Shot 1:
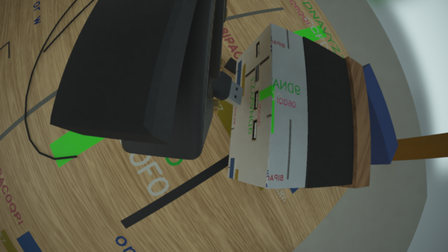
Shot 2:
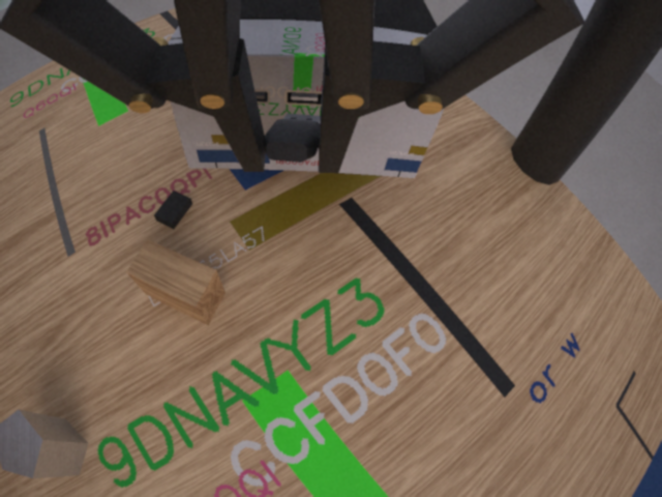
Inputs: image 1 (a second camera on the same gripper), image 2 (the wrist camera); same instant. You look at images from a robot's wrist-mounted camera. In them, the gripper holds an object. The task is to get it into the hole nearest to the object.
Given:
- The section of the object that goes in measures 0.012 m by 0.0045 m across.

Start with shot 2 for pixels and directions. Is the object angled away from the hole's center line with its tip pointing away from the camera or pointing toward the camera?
away
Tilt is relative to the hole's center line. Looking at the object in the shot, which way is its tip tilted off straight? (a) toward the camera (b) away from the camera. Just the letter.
b
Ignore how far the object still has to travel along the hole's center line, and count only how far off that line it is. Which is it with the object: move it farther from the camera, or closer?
Move it closer to the camera, 1.2 mm.
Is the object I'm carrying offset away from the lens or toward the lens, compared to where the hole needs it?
It's offset away from the lens.
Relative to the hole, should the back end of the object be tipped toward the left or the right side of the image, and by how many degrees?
Toward the right side, 8 degrees
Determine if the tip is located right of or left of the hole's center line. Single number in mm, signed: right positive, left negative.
+0.3
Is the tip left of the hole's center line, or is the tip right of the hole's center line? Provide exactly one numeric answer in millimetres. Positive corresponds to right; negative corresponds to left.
+0.3
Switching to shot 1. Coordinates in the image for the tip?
x=239, y=97
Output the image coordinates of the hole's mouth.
x=256, y=100
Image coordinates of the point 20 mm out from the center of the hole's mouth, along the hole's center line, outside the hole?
x=226, y=93
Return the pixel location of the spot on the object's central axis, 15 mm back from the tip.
x=222, y=86
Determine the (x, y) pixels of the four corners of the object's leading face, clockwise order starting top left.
x=238, y=89, x=243, y=88, x=240, y=105, x=235, y=106
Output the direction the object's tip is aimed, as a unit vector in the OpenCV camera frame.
[0.68, 0.31, 0.66]
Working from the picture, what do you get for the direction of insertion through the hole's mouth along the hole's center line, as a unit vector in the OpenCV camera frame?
[0.94, 0.14, 0.32]
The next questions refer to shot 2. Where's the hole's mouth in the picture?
x=304, y=98
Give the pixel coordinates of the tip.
x=303, y=120
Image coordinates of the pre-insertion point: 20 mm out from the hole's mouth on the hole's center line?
x=302, y=135
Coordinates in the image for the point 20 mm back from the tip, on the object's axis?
x=293, y=139
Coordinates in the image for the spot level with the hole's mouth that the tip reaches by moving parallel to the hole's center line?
x=305, y=100
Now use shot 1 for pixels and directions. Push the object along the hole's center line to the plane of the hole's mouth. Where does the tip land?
x=255, y=100
